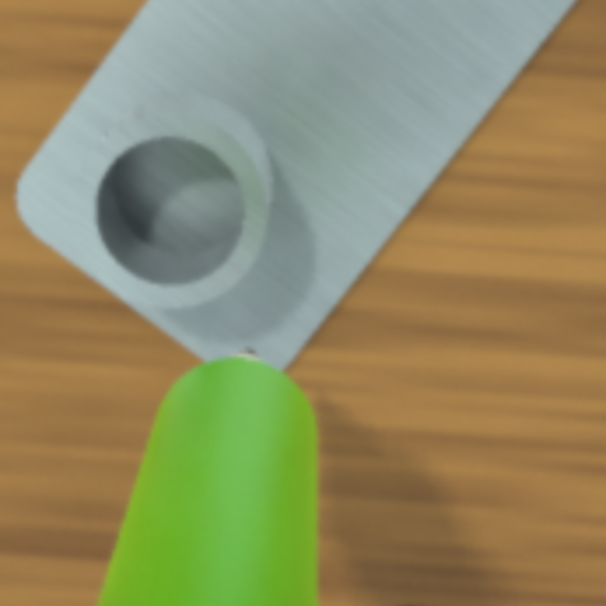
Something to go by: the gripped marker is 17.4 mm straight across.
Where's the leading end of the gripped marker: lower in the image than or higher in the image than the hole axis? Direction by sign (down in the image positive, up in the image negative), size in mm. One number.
16.6
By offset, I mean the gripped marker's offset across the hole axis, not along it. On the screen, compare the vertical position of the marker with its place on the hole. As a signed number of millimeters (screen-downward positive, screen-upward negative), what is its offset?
+16.6 mm
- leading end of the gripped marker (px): [248, 355]
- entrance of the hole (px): [170, 212]
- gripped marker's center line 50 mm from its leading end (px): [231, 468]
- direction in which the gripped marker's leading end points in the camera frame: [0.00, -0.28, 0.96]
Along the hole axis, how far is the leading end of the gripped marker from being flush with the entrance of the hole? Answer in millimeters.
Can't tell exactly from nearly end-on: about 5 to 31 mm. A side view would help.
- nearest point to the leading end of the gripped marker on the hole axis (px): [164, 224]
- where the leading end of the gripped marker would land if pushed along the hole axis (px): [250, 338]
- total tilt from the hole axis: 0.0 degrees
